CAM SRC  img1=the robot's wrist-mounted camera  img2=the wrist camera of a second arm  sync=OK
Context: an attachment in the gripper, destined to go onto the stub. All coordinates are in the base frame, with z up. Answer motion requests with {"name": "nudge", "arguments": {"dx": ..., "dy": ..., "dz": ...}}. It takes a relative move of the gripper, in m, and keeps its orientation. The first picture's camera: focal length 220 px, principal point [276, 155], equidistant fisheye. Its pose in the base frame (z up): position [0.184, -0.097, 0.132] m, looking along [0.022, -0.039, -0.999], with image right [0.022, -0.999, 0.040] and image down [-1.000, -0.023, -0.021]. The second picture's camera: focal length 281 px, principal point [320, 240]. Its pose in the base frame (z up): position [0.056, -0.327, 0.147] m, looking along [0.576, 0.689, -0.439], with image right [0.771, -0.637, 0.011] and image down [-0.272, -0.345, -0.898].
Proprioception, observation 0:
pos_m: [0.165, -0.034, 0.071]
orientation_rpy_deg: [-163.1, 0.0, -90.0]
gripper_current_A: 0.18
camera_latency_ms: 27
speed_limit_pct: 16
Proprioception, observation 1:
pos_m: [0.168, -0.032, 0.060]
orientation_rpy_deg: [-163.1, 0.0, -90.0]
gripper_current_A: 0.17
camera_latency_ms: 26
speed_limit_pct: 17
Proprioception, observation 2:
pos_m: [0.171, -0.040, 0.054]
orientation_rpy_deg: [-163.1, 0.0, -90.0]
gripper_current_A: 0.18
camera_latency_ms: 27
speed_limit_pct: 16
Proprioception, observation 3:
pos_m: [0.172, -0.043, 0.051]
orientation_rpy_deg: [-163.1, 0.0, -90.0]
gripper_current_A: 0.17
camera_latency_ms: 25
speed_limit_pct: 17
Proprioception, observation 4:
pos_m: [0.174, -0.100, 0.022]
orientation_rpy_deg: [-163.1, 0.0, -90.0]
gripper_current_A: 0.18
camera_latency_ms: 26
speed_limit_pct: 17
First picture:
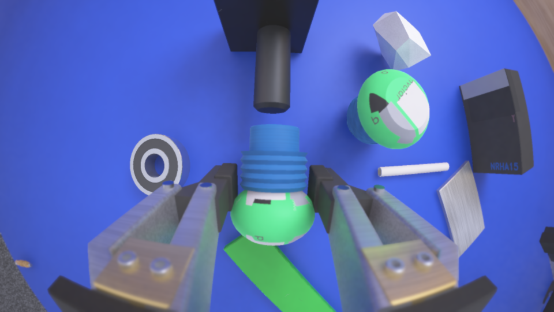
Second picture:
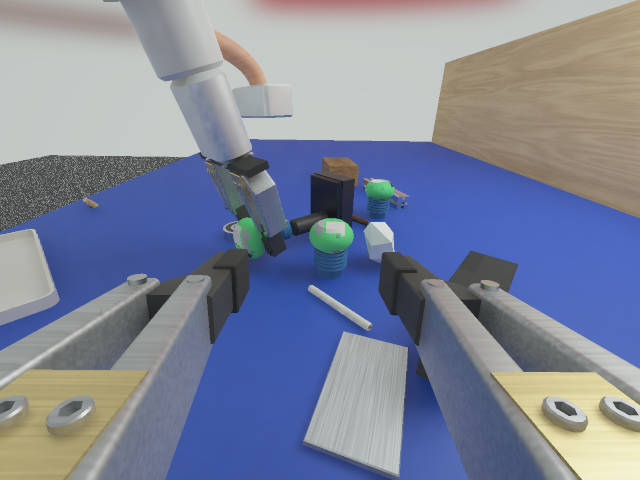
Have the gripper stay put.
{"name": "nudge", "arguments": {"dx": 0.000, "dy": 0.000, "dz": 0.000}}
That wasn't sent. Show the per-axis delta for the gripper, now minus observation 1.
[0.006, -0.068, -0.038]
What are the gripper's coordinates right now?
[0.174, -0.100, 0.022]
